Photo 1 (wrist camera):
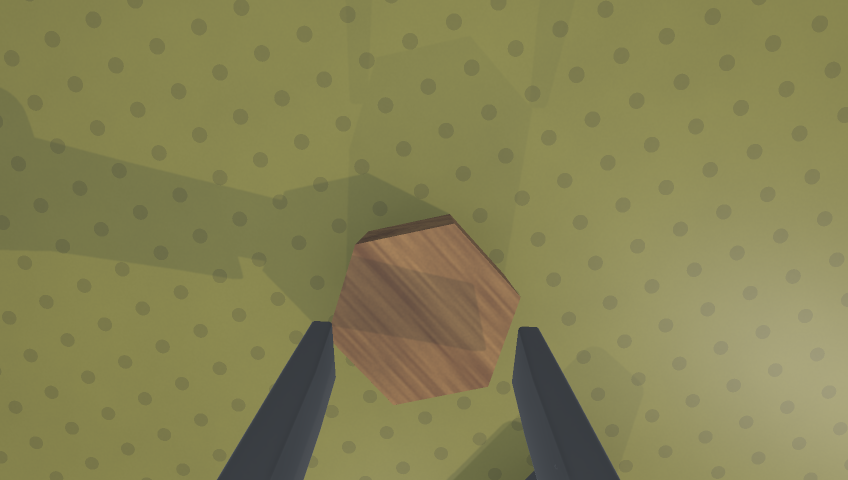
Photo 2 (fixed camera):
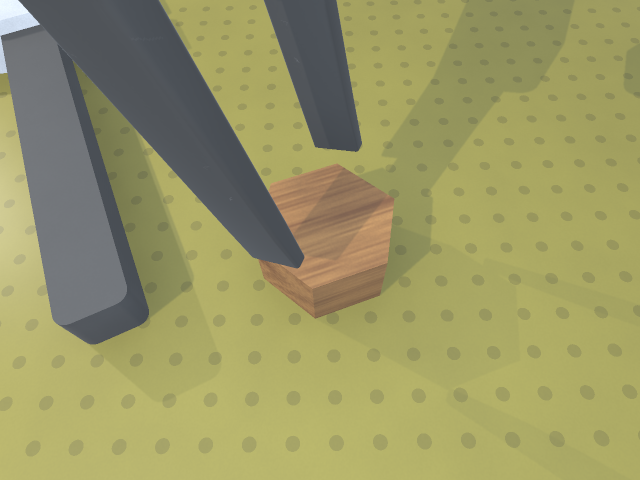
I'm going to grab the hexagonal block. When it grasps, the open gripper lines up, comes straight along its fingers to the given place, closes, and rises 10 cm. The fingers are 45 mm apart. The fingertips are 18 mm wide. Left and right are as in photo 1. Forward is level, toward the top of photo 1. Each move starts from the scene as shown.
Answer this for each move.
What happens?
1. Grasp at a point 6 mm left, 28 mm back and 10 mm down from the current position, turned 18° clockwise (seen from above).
The fingers miss it, and close on air.
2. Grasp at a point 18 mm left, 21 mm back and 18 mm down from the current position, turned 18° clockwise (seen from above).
A finger catches its edge, and pushes it aside.
